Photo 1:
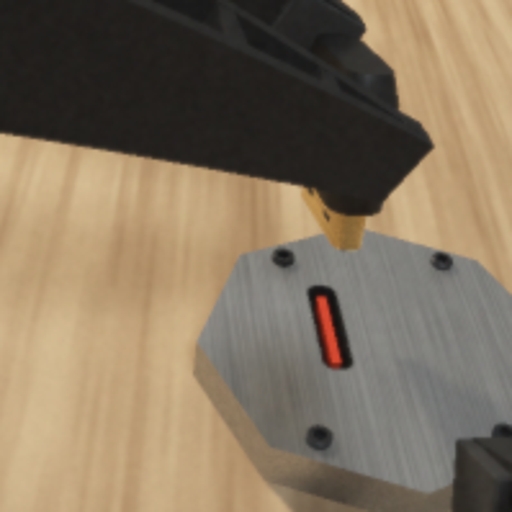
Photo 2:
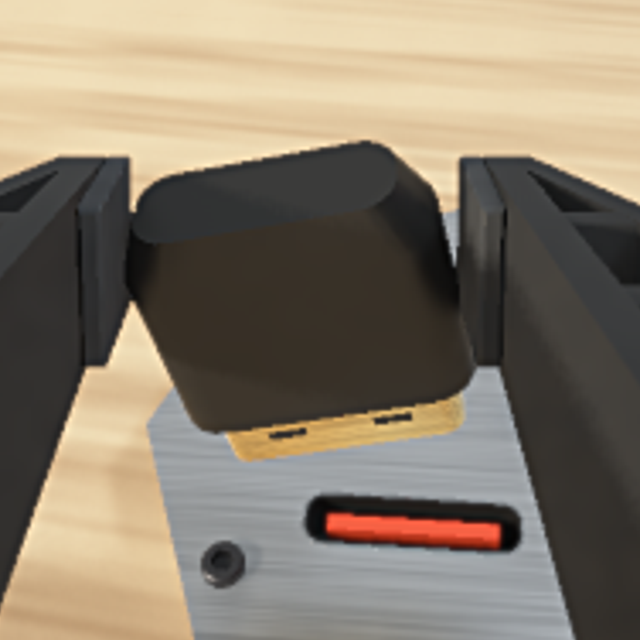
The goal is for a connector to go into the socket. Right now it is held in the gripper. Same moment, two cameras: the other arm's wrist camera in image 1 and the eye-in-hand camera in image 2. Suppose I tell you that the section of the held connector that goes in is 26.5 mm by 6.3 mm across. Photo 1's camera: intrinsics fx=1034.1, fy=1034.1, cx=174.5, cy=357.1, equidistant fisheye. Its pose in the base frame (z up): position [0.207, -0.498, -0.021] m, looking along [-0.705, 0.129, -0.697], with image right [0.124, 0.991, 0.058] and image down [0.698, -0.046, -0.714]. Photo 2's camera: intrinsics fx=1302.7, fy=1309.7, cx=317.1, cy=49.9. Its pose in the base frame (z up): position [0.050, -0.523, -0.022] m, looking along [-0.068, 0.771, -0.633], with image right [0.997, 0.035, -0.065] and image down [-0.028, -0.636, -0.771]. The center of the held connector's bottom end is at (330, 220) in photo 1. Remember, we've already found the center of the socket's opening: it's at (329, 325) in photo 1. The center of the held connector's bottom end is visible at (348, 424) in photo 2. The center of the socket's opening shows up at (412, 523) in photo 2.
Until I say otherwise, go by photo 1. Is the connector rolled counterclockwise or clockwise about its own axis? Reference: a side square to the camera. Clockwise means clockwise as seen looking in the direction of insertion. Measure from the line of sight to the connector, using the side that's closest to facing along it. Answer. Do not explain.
counterclockwise
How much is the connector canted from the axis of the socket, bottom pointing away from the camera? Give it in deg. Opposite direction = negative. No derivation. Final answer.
-10
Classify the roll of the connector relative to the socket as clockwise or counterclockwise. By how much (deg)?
counterclockwise, 6°
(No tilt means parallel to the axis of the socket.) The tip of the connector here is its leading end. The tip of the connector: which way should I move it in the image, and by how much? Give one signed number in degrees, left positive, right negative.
2°
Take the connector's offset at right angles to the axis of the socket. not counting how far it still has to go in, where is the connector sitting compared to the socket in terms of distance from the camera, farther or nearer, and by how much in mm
farther, 5.6 mm
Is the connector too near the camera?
No
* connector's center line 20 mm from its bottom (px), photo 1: (343, 131)
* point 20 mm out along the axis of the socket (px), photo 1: (344, 254)
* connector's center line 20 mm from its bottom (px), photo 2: (304, 306)
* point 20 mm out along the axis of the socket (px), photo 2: (409, 427)
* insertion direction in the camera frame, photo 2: [0.07, 0.77, 0.63]
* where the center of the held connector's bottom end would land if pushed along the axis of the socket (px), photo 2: (357, 538)
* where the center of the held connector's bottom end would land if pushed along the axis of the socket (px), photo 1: (313, 305)
